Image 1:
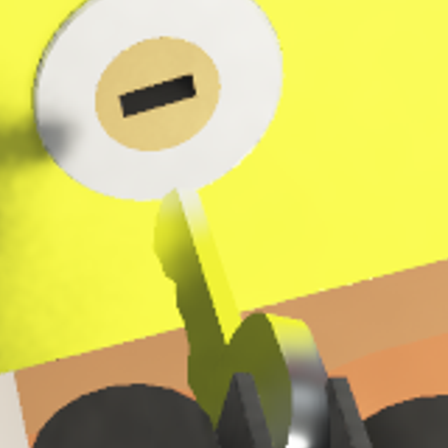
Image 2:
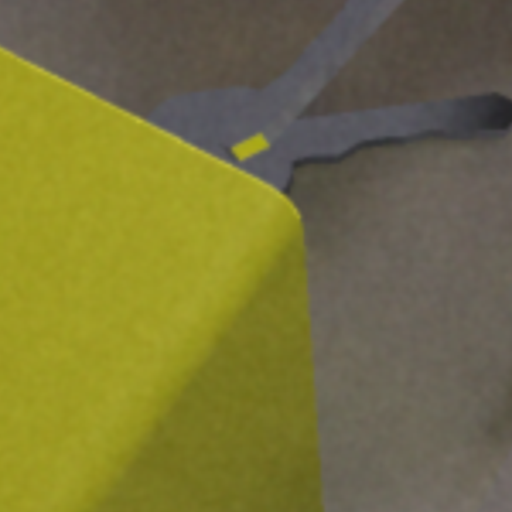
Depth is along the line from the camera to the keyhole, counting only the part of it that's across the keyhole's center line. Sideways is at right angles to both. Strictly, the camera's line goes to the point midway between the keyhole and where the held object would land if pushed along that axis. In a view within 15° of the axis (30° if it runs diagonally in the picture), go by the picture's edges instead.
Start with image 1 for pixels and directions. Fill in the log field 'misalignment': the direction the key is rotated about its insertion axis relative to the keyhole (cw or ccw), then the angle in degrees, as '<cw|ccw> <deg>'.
ccw 58
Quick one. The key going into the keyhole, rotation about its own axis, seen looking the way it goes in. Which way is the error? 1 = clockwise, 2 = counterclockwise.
2
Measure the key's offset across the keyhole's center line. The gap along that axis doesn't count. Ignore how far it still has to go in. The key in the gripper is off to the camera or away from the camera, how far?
Away from the camera, 1.1 mm.
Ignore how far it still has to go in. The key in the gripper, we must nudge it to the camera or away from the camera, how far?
To the camera, 1.1 mm.
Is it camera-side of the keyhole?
No.
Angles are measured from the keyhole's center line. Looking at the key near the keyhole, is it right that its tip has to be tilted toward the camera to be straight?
Yes
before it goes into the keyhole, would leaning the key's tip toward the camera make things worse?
no
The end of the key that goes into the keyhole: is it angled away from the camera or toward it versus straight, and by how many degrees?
Away from the camera, 7°
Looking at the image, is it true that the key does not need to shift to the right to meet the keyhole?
No
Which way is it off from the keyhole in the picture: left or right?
Left
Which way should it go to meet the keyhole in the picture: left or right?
Right
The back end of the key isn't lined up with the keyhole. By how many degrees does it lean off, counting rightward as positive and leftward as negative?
+3°
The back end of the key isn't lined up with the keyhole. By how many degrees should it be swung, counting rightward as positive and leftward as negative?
-3°
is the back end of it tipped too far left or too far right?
right
